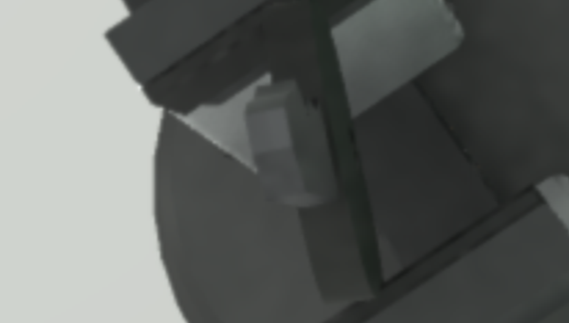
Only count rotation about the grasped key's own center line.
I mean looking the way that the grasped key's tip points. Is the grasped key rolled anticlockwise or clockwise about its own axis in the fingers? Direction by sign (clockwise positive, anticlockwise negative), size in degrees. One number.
-23
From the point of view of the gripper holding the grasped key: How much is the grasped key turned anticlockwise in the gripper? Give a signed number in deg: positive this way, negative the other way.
23
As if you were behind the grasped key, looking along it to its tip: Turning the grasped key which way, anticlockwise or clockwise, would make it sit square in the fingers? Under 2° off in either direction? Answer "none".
clockwise
